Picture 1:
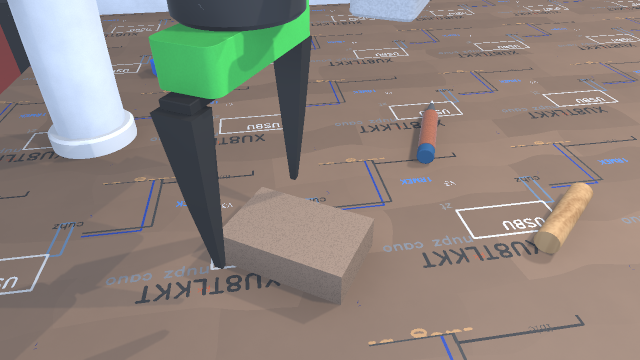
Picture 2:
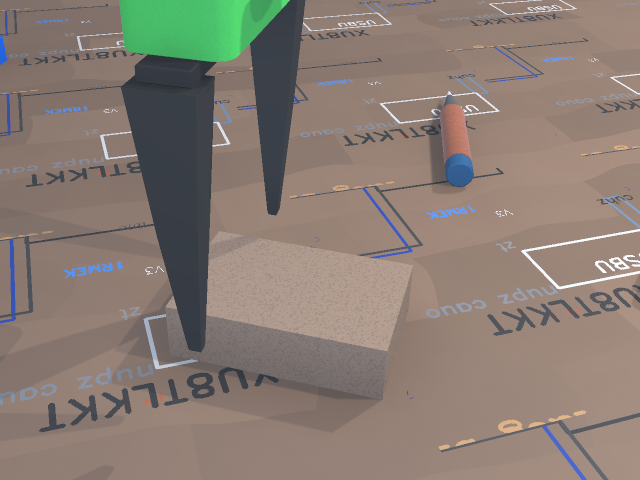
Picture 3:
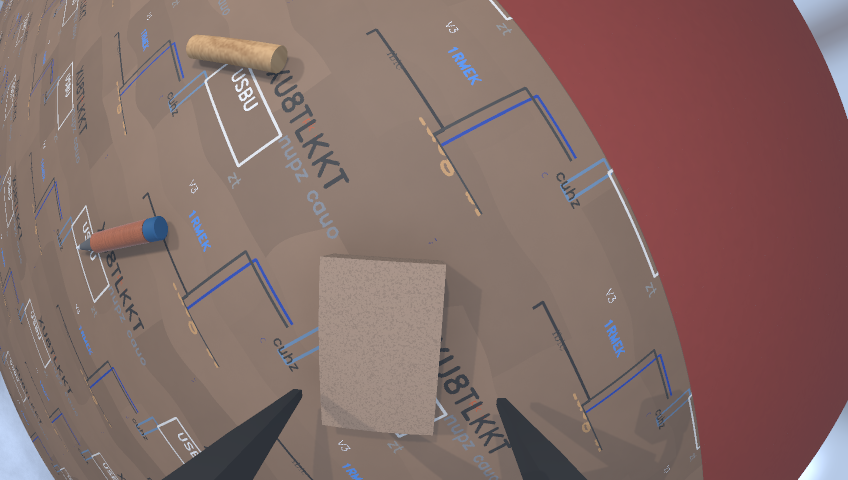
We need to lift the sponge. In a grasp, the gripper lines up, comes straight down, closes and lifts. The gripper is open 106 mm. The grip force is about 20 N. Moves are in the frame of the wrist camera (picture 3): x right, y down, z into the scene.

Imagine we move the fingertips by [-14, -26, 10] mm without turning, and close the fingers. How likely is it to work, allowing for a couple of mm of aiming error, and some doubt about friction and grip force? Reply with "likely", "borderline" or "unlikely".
borderline

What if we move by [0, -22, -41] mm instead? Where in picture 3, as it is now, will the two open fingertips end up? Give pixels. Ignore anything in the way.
[264, 387] and [520, 400]

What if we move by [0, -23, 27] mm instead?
[313, 340] and [489, 346]
